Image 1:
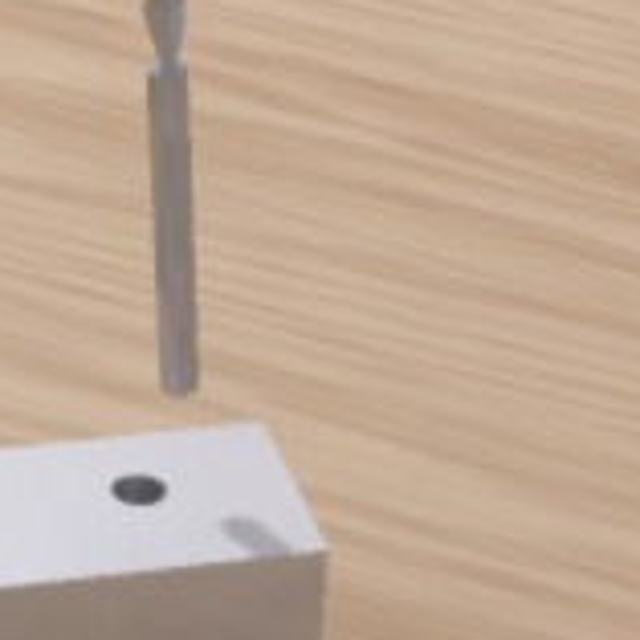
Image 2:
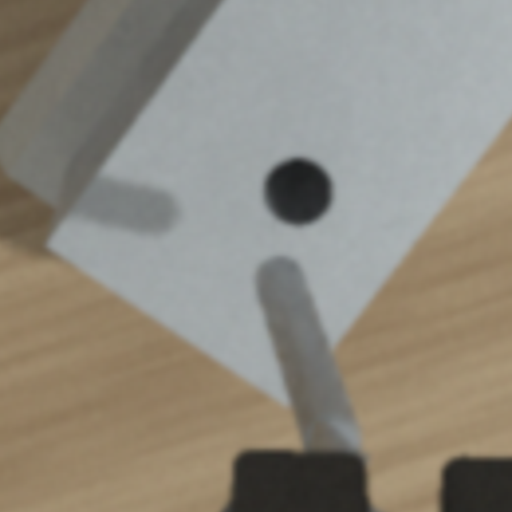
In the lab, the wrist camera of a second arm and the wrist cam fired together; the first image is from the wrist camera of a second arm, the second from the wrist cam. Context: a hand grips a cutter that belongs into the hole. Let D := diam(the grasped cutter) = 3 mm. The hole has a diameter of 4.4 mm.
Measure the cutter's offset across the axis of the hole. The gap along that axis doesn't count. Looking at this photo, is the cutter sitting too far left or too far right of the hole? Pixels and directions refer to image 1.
It's sitting too far right.
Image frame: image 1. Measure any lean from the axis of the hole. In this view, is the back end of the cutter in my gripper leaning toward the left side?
Yes
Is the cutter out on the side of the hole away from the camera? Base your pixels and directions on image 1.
Yes
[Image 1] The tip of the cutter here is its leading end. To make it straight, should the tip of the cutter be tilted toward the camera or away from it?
The tip should be tilted 3.9° away from the camera.
